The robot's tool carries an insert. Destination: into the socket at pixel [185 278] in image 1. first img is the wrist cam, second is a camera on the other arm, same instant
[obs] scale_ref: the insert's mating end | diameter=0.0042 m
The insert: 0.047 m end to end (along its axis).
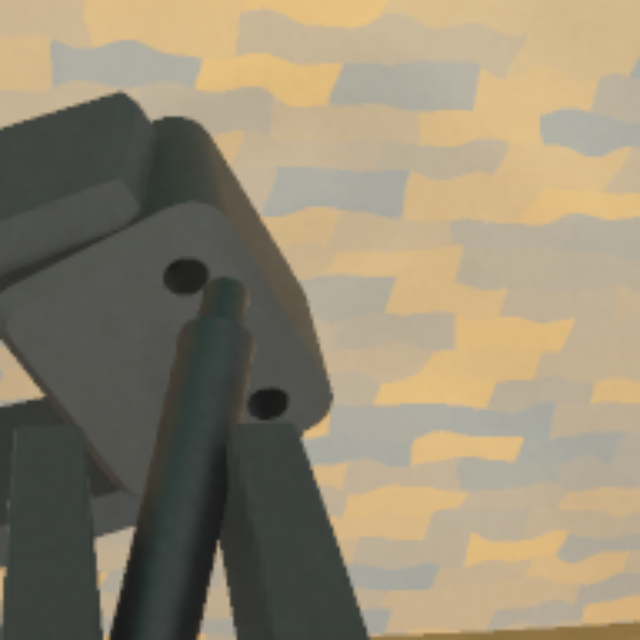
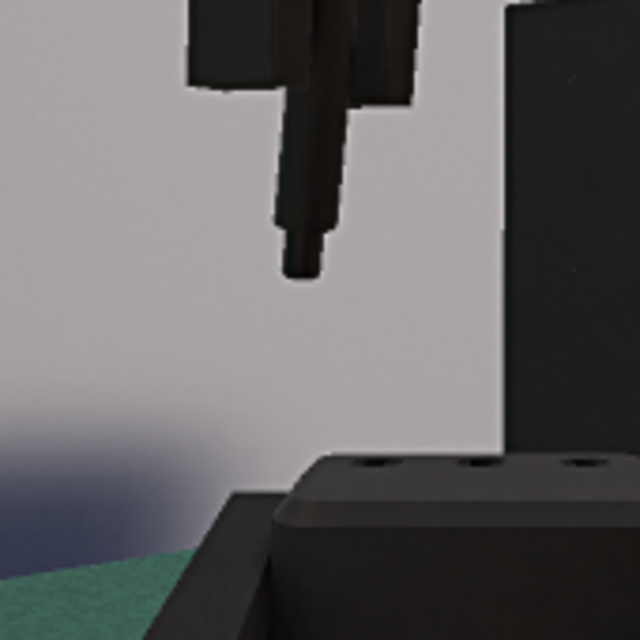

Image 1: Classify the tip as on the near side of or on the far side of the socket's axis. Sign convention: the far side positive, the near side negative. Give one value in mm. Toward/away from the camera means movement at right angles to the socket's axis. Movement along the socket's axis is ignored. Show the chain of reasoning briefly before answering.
Image 1: tip at (226, 291), socket at (185, 278)
Image 2: tip at (300, 273), socket at (376, 461)
Let g be the gap along the axis, d the offset away from image 1's camera, and s the offset to the right in image 1
s ≈ 3.7 mm
In image 1 it looks 1.8 mm out along the axis: 0.59 g + 0.81 d - 0.02 s = 1.8
In image 2 it looks 18.8 mm out along the axis: 0.99 g - 0.06 d + 0.14 s = 18.8
Solving: g = 17.8 mm, d = -10.7 mm
=> -10.7

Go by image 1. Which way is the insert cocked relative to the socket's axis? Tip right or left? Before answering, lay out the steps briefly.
Tip at (226, 291)
30 mm back along its center line: (166, 581)
If it were straight, that would be at (272, 526)
The difference has a component of 114.8 px left
At about 12.91 px/mm, that's 114.8 / 12.91 = 8.9 mm
Its rear end leans asin(8.9 / 30) = 17° that way, so its tip points right
=> Right

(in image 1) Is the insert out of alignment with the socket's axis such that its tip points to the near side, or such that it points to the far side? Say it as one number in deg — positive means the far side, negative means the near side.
-13

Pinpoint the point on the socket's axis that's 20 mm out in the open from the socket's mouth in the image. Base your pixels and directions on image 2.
(379, 253)

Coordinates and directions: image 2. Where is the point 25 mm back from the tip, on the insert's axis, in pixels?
(322, 46)

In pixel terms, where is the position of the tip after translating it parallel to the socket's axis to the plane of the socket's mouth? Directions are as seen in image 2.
(295, 450)

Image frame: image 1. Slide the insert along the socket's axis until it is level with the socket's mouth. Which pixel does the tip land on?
(204, 188)

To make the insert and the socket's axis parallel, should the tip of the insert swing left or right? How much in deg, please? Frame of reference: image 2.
Right, 4 deg

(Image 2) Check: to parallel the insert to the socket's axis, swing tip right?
Yes
